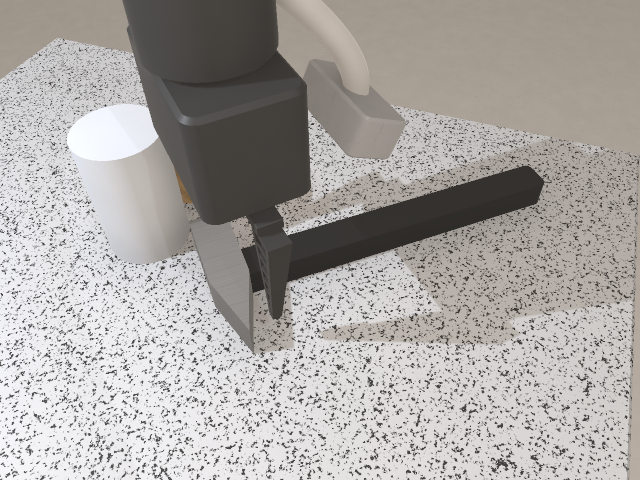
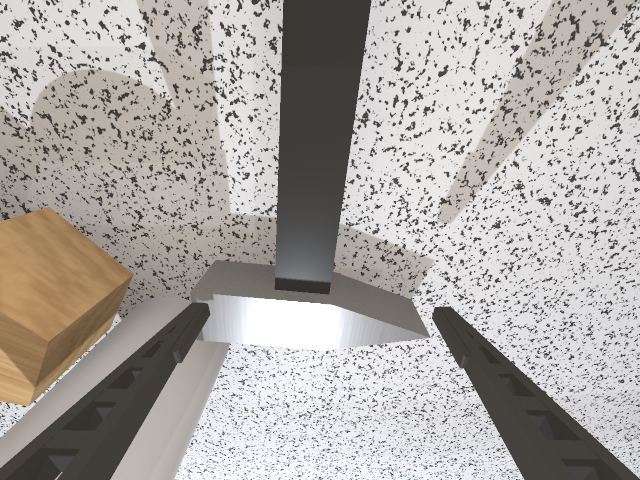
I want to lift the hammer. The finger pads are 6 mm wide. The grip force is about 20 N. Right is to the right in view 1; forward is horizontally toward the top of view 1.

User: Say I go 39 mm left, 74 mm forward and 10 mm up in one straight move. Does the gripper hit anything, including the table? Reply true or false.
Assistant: true
